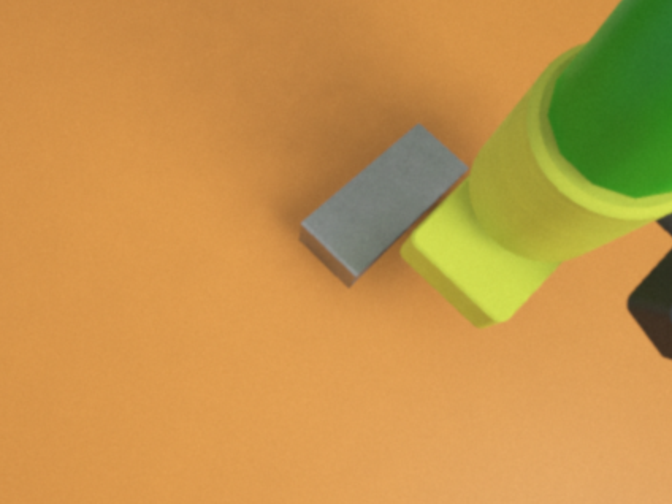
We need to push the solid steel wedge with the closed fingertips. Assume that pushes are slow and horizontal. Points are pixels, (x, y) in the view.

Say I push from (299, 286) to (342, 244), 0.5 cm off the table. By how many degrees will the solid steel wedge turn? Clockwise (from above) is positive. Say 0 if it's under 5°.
0
